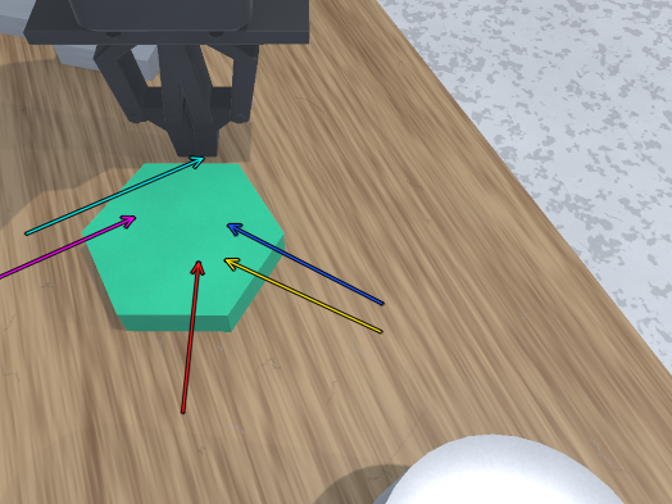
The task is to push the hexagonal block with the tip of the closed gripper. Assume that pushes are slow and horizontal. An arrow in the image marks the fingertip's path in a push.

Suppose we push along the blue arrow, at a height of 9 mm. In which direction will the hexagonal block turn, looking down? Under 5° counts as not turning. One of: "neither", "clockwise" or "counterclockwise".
counterclockwise
